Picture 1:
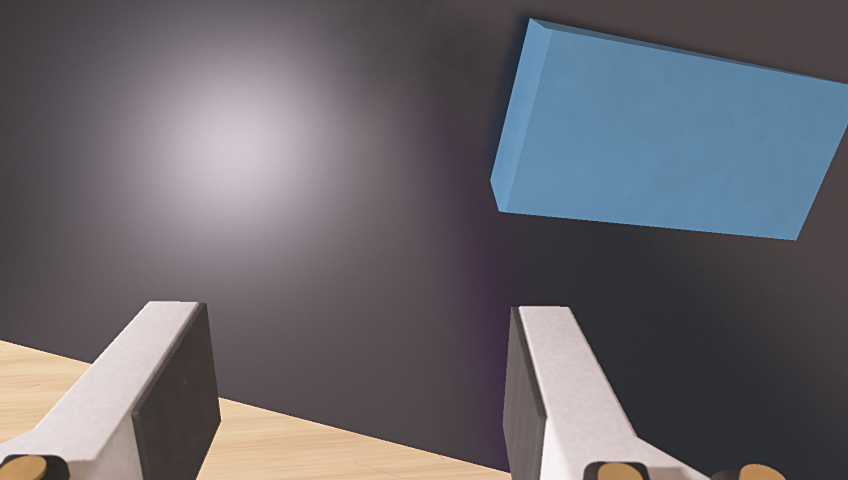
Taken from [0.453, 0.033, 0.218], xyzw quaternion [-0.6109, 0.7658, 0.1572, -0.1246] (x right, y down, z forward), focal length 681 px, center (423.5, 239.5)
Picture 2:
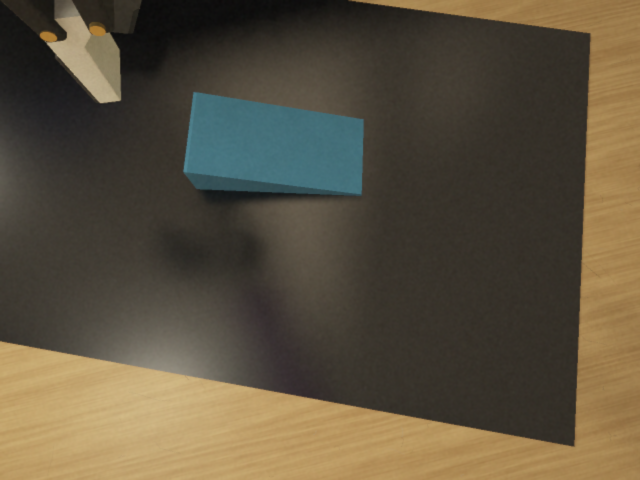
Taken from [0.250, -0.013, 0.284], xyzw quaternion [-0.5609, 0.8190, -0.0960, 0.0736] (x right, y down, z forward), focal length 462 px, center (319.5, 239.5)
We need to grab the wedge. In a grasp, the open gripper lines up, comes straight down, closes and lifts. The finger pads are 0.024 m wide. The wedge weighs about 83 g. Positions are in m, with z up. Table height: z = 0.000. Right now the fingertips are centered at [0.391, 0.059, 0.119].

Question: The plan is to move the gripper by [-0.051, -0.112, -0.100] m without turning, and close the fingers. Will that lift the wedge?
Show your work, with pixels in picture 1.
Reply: Open fingertips: [688, 254] and [843, 256]
Their height above the table: 0.019 m
Way in: clear.
Between the pads: nothing. They close 0.005 m short of it.
Answer: No.
